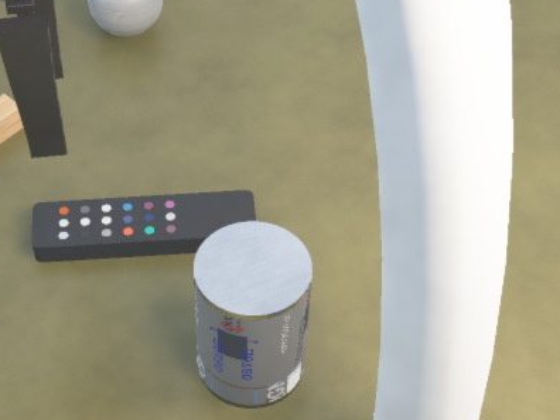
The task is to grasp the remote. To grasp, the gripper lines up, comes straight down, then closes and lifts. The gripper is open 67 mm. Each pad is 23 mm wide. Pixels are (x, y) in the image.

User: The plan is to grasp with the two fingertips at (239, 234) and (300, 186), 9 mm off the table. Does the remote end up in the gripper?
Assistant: No.
